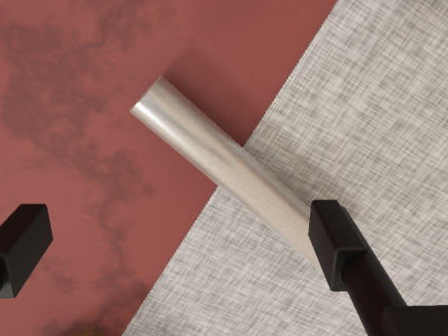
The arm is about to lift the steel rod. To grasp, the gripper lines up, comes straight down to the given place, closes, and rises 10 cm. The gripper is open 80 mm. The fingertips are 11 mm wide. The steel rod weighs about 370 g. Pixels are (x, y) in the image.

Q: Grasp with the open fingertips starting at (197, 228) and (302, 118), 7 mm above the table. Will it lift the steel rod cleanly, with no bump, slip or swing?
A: Yes
